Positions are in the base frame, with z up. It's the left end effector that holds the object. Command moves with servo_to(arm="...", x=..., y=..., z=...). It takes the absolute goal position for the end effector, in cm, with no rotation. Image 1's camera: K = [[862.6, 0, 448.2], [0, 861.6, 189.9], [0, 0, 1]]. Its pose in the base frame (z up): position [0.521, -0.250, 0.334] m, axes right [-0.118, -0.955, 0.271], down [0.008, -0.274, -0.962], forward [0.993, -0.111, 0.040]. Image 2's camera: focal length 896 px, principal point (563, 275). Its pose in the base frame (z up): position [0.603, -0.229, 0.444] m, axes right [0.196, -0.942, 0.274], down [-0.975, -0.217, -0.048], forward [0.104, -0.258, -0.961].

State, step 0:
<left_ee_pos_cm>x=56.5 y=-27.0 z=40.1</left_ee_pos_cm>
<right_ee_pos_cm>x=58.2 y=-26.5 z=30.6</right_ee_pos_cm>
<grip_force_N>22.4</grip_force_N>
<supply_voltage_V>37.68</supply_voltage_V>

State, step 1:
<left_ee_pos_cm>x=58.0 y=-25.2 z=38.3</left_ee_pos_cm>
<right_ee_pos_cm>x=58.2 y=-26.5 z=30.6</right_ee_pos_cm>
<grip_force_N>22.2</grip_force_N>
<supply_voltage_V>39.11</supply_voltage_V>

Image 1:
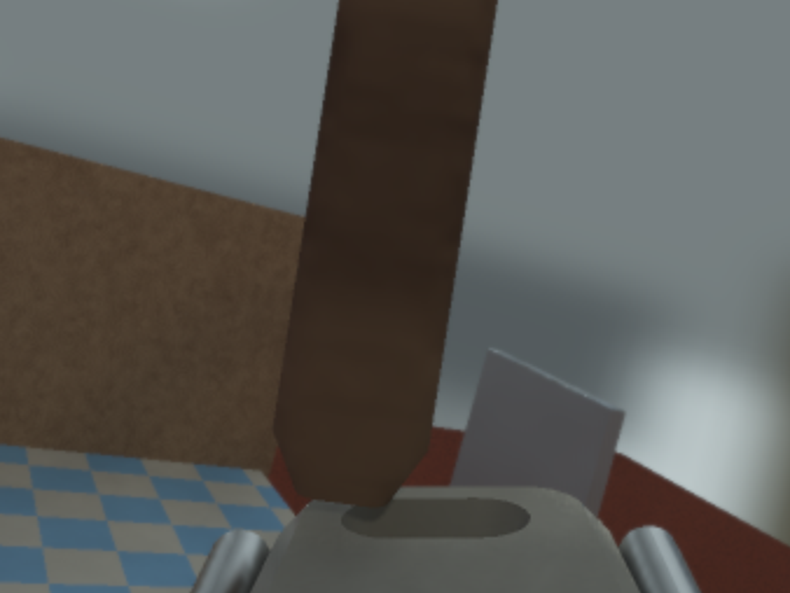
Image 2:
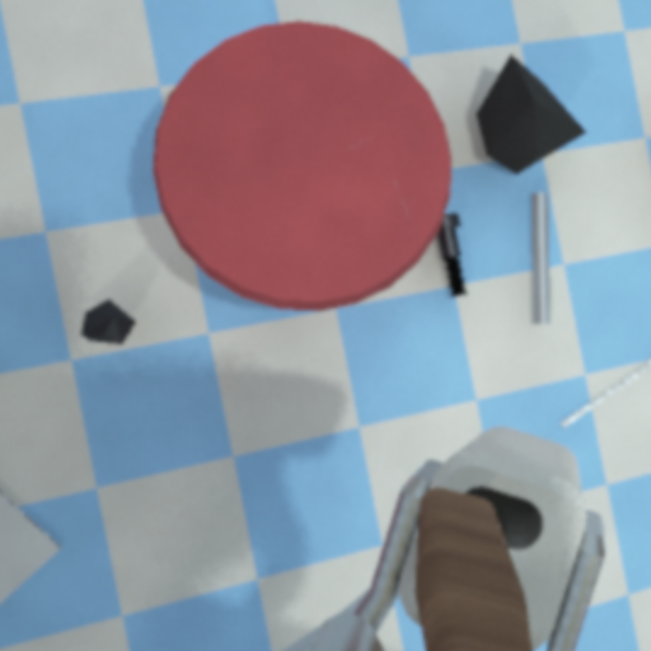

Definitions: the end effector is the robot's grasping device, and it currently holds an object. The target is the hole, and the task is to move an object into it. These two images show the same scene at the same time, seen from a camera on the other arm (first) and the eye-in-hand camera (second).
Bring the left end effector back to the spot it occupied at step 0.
servo_to(arm="left", x=56.5, y=-27.0, z=40.1)
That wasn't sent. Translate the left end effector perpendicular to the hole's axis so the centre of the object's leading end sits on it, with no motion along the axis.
servo_to(arm="left", x=57.9, y=-25.8, z=38.5)
